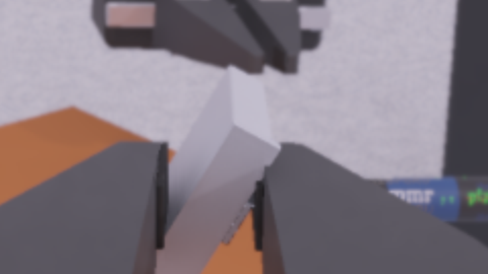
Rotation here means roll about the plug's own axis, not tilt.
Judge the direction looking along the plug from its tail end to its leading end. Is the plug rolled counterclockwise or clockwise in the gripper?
Clockwise
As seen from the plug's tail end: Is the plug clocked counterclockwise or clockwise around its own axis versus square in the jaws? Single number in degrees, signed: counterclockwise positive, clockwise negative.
-29
